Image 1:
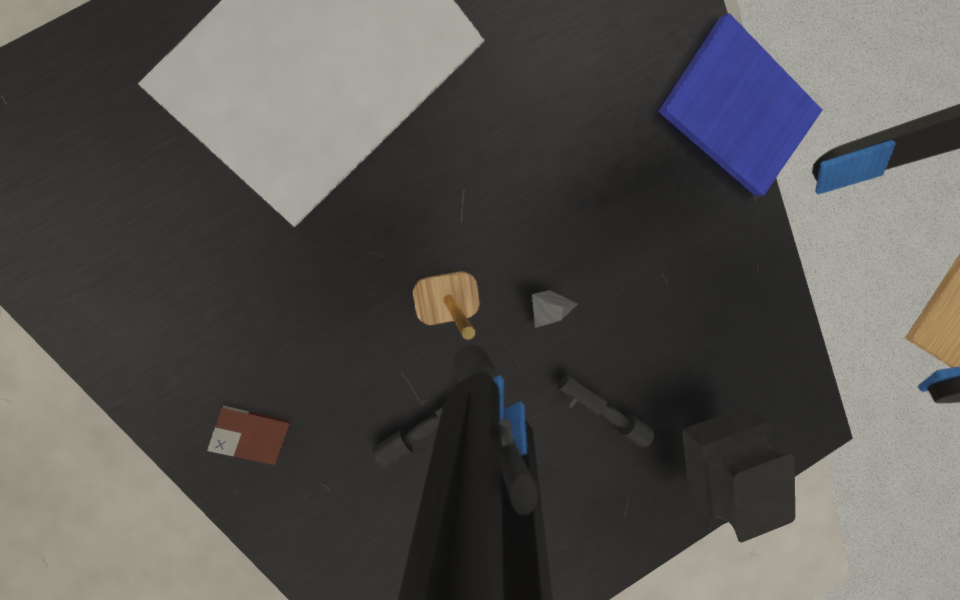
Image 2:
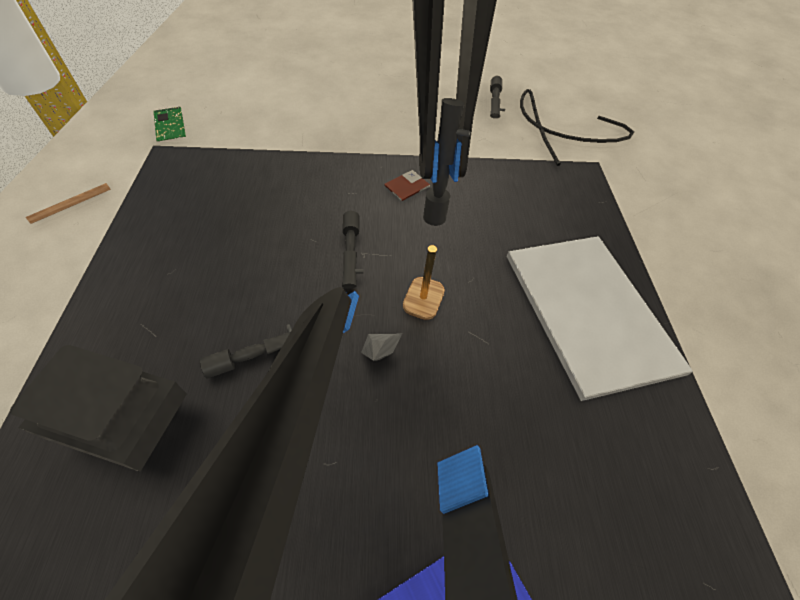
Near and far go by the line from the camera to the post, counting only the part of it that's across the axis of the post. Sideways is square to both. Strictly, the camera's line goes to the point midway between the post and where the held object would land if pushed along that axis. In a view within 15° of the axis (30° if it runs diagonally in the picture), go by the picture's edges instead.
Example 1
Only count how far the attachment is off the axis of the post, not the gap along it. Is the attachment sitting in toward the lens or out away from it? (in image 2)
out

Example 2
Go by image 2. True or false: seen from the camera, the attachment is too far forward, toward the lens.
False

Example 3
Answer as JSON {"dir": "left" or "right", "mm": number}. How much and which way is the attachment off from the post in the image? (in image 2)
{"dir": "left", "mm": 2.0}

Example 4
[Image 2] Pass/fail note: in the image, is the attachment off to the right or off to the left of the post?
Off to the left

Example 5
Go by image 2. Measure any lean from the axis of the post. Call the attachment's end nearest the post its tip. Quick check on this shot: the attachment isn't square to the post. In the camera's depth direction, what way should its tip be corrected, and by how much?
Away from the camera, 2°

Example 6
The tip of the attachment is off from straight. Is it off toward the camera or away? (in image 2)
toward

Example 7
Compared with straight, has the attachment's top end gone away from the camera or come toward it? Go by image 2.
Away
